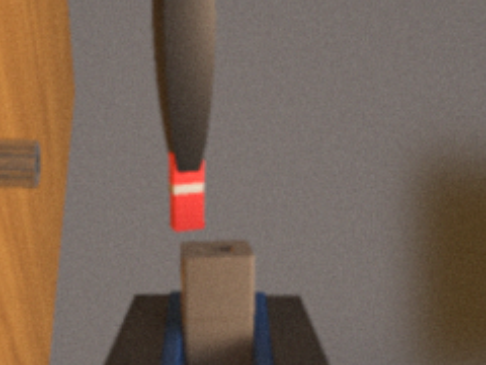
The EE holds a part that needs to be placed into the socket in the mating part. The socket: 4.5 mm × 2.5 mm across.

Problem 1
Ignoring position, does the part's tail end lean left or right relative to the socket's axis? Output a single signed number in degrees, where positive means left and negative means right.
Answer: 0.0

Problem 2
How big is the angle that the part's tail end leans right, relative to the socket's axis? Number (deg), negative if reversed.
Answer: 0.0

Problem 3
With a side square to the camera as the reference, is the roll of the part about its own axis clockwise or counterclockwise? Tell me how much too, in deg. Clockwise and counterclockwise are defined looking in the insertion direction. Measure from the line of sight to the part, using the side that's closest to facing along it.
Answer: Unclear from this view: probably between 2.0° clockwise and 29.0° counterclockwise. I'd look again from closer, or from another side.

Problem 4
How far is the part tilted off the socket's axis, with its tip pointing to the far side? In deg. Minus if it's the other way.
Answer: 0.0

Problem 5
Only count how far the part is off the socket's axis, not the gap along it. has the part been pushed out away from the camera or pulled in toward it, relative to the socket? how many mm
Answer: pulled in toward the camera, 5.8 mm

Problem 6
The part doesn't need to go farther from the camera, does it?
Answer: Yes, it does.

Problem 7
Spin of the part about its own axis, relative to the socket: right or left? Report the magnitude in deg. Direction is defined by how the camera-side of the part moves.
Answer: Unclear from this view: somewhere between 1.0° right and 32.0° right. A closer look or another angle would help.
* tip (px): (187, 228)
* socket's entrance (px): (215, 248)
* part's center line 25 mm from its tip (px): (183, 31)
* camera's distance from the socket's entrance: 10.2 cm
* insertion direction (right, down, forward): [0.01, 0.97, 0.25]
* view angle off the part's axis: 74.4°
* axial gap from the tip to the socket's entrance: 4.6 mm
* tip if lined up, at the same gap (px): (215, 216)
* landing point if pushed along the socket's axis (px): (187, 262)
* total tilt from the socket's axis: 0.0°
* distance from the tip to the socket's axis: 6.9 mm
